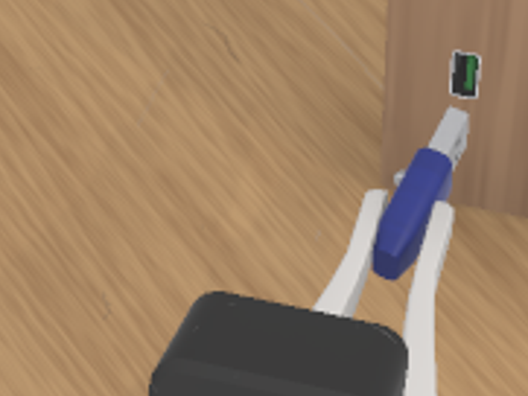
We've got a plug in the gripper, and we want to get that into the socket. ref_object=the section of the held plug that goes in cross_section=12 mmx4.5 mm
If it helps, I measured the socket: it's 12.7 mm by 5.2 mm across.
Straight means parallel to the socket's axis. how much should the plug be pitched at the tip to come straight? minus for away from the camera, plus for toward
-9.6°
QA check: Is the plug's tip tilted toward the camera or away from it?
The tip is tilted 9.6° toward the camera.
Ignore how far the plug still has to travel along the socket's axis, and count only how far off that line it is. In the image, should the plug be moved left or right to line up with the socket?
Left
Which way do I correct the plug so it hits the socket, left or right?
left
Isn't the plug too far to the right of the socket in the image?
Yes
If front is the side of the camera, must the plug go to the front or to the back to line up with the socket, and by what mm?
To the front, 4 mm.
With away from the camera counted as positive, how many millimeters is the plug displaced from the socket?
4 mm
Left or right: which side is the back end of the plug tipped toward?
Left
